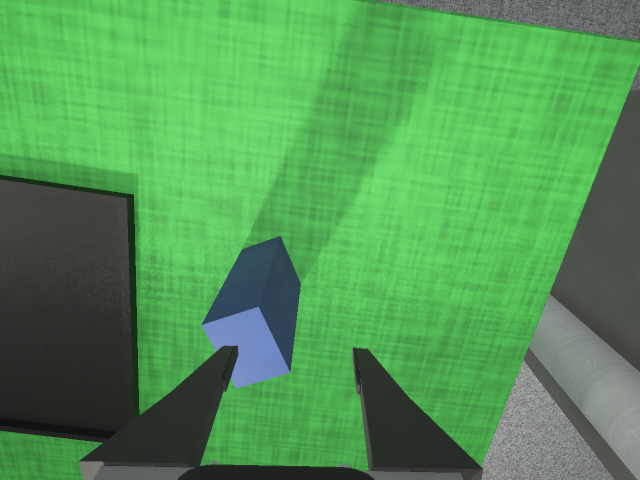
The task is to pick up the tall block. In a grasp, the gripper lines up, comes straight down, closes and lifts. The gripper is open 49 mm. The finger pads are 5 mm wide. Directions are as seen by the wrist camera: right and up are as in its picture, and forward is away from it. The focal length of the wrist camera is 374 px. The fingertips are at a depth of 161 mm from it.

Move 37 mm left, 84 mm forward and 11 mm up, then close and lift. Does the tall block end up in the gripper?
Yes.
